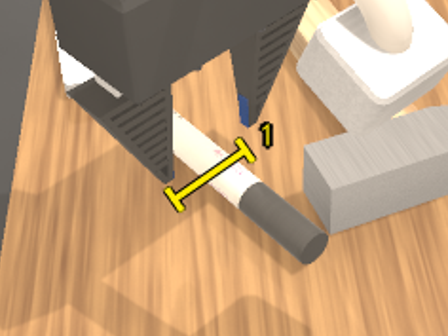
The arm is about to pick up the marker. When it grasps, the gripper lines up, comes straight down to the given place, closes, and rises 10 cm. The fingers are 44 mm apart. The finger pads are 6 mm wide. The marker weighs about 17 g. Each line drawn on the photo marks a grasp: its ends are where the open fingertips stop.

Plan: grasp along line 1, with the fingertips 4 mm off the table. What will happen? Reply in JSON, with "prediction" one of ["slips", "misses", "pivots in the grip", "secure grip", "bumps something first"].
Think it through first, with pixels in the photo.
Open fingertips: [174, 199] and [245, 150]
Way in: clear.
The fingers overlap it by 12 mm from their tips.
Width at the pads: 15 mm
Once gripped, the pads press on it head-on.
Weight: about 17 g
Center of mass: [210, 162], 3 mm horizontally from the middle of where it's gripped
The pads can hold that.
Answer: {"prediction": "secure grip"}
